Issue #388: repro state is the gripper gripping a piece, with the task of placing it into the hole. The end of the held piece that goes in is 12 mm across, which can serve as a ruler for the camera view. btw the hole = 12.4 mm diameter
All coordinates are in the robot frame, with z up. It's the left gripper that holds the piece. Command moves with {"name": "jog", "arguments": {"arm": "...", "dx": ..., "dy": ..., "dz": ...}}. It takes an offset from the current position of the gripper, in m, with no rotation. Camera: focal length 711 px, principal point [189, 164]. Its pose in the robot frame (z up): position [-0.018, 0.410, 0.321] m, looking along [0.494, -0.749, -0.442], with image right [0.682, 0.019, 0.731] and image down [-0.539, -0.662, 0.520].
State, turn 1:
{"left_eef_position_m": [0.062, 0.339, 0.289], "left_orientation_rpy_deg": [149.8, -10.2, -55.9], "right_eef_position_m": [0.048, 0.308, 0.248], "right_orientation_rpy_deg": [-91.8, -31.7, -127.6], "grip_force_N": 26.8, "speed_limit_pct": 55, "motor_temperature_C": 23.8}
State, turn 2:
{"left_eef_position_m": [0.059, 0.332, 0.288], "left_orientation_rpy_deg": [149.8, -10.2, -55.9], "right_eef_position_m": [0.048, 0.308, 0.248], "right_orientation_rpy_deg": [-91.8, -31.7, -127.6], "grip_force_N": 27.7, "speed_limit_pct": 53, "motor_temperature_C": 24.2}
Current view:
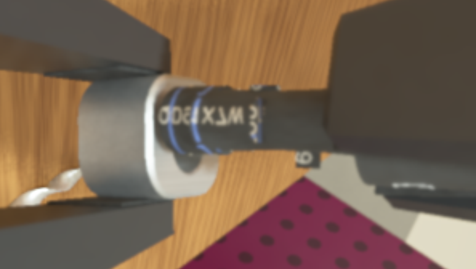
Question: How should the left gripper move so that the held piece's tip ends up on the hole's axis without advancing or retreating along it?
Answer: {"name": "jog", "arguments": {"arm": "left", "dx": 0.004, "dy": -0.007, "dz": 0.002}}

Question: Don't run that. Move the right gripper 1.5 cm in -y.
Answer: {"name": "jog", "arguments": {"arm": "right", "dx": 0.000, "dy": -0.015, "dz": 0.000}}

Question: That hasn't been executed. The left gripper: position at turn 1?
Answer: [0.062, 0.339, 0.289]
